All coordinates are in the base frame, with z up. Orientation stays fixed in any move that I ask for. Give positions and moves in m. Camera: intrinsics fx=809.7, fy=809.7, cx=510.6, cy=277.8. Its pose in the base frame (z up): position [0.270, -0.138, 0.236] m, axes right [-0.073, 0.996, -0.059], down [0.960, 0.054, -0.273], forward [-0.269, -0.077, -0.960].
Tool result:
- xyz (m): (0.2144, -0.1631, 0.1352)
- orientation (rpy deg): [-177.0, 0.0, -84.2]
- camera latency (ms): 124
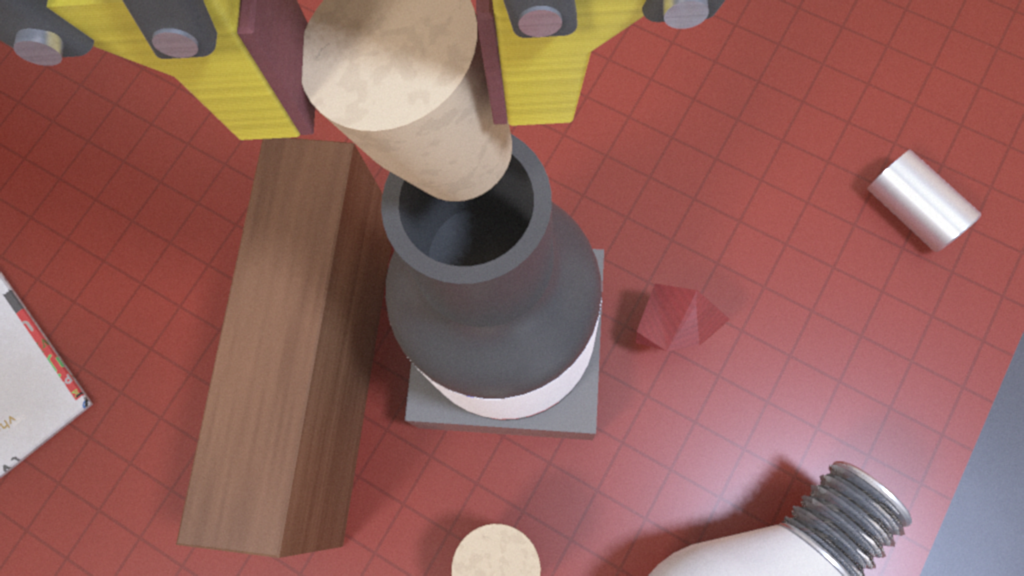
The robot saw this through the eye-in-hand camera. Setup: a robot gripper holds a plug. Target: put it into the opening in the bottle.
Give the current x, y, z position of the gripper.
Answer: (0.2144, -0.1631, 0.1352)
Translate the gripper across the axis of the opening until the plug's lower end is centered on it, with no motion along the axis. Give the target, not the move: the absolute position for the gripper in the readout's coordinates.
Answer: (0.2201, -0.1626, 0.1352)
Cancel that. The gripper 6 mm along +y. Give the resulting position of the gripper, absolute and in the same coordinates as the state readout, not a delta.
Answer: (0.2144, -0.1571, 0.1352)
